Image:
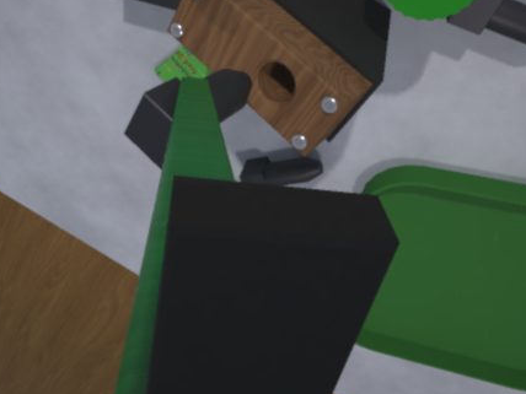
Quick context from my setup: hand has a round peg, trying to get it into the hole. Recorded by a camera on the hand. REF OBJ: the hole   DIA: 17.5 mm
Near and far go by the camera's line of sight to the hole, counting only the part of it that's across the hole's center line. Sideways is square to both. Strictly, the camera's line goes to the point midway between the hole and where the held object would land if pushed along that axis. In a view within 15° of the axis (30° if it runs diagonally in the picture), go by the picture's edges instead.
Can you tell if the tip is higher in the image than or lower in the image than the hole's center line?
Higher
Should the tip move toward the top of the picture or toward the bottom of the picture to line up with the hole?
Down
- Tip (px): (242,82)
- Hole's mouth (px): (274,83)
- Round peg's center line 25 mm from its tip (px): (205,104)
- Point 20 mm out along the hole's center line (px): (247,98)
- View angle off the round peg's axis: 35.9°
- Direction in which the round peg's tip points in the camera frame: [0.54, -0.37, 0.75]
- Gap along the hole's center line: 19.2 mm
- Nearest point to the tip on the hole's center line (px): (248,98)
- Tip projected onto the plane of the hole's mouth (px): (267,68)
